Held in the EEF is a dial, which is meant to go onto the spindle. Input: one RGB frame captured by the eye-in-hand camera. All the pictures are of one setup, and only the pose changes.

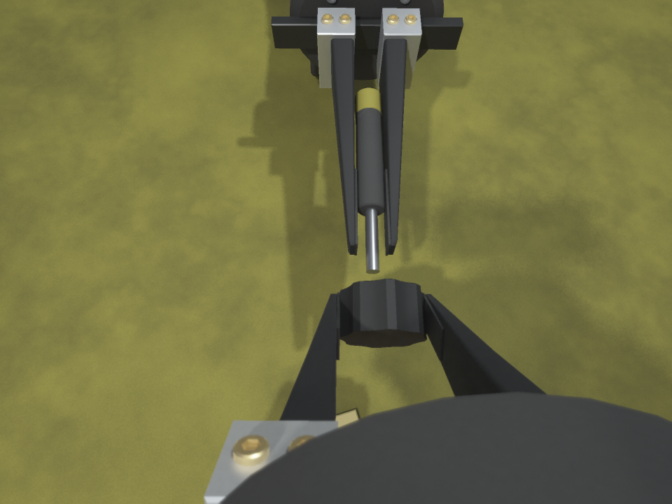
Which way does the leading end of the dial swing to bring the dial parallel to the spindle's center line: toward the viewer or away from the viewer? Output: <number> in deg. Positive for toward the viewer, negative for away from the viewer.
0
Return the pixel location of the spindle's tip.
x=372, y=271
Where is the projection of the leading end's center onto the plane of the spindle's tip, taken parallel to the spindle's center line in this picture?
x=380, y=272
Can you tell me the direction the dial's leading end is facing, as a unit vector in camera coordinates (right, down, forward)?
[0.00, -0.92, 0.39]

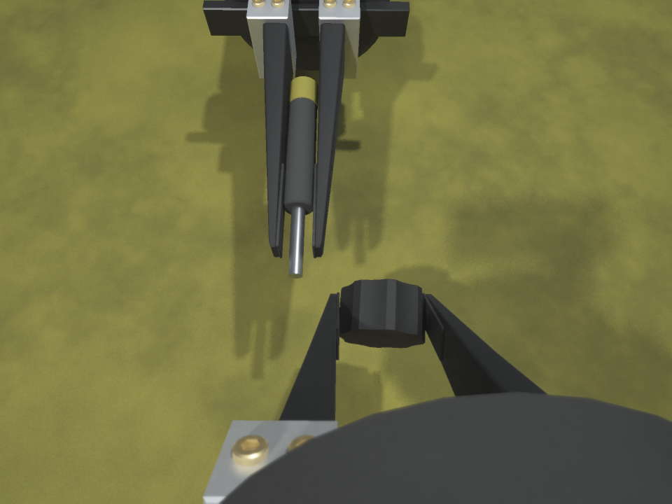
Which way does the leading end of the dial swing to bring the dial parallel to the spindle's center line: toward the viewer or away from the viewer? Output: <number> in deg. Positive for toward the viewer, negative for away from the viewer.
0
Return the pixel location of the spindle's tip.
x=295, y=275
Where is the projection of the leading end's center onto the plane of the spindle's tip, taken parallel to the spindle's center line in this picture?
x=382, y=289
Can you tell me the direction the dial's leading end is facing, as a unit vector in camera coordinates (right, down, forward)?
[0.07, -0.92, 0.39]

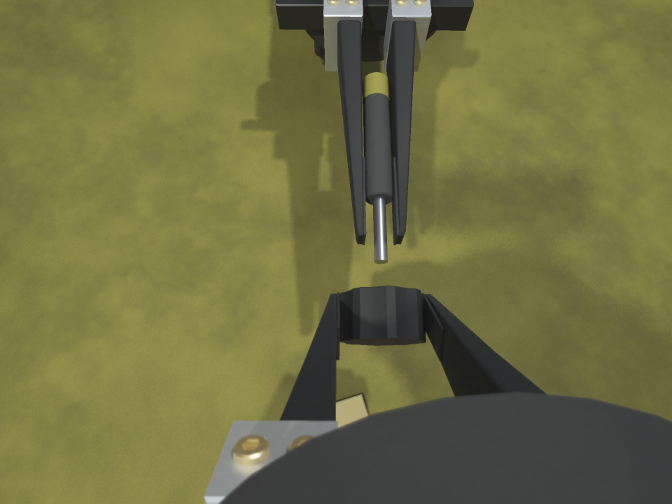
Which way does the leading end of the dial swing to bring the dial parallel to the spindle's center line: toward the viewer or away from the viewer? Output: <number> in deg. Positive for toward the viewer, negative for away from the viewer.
-4
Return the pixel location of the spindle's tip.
x=381, y=261
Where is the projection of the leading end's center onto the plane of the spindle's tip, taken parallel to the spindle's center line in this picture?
x=380, y=263
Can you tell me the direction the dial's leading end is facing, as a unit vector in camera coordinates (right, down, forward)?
[0.00, -0.96, 0.28]

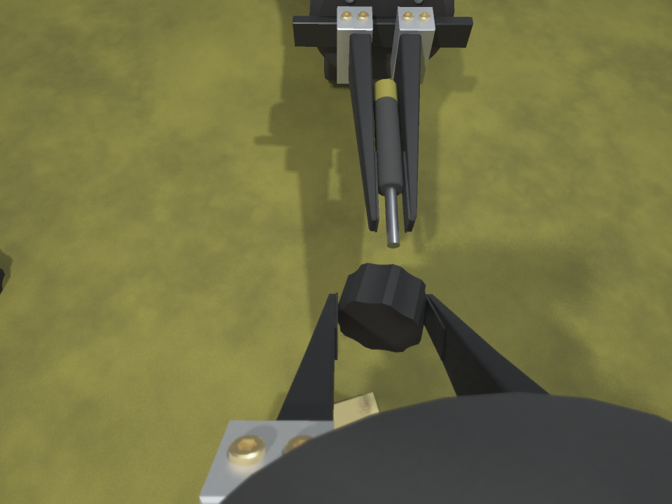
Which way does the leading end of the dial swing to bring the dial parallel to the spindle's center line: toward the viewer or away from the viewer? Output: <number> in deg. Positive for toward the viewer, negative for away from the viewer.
17
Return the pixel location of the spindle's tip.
x=393, y=245
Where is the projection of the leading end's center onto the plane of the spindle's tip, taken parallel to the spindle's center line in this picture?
x=385, y=246
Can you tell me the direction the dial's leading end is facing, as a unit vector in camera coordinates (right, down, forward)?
[0.28, -0.73, 0.63]

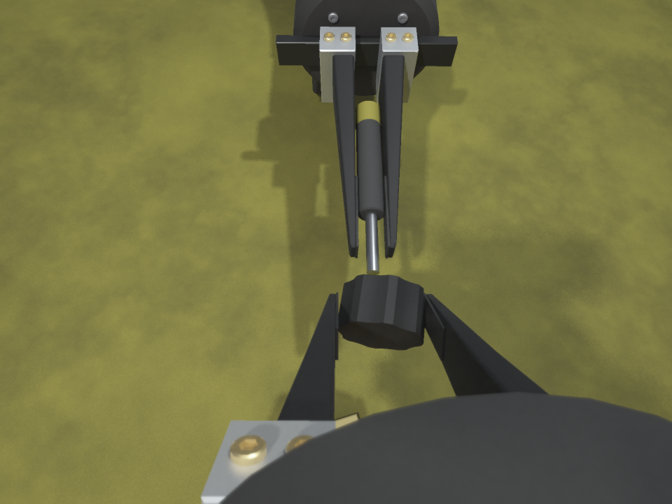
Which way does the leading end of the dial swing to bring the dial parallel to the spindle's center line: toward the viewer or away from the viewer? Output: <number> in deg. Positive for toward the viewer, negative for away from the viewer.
2
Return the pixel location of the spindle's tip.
x=373, y=272
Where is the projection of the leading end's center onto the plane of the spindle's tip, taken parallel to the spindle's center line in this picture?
x=383, y=268
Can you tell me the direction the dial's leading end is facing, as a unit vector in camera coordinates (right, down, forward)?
[0.16, -0.88, 0.45]

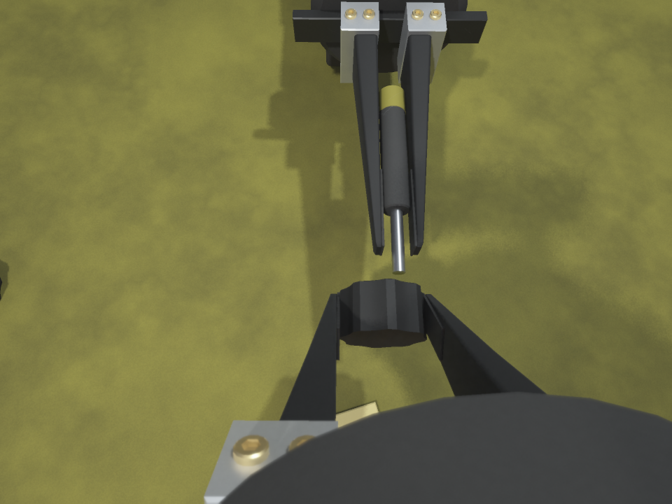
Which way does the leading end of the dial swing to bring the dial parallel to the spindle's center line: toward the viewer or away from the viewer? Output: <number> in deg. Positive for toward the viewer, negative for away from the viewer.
3
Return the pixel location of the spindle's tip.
x=398, y=272
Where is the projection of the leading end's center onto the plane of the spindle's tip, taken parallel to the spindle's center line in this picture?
x=380, y=271
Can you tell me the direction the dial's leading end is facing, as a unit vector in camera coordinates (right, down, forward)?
[0.00, -0.92, 0.39]

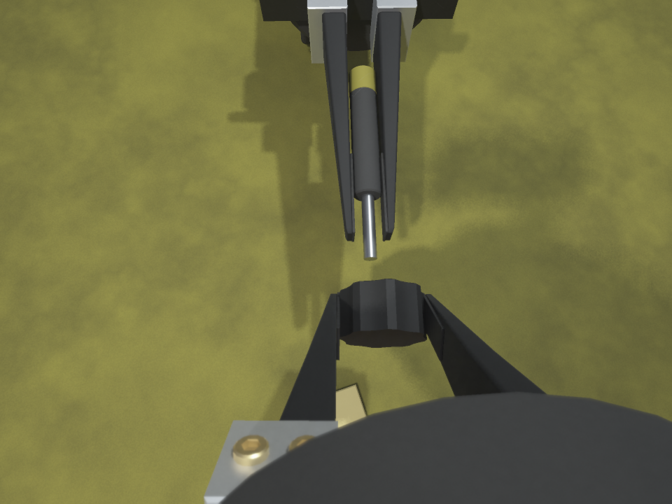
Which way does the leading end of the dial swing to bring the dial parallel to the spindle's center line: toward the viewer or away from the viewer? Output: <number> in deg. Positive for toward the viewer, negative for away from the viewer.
6
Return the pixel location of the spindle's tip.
x=370, y=259
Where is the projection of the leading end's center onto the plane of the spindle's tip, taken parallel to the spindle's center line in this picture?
x=379, y=259
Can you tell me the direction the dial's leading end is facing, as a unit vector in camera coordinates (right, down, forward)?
[0.00, -0.92, 0.39]
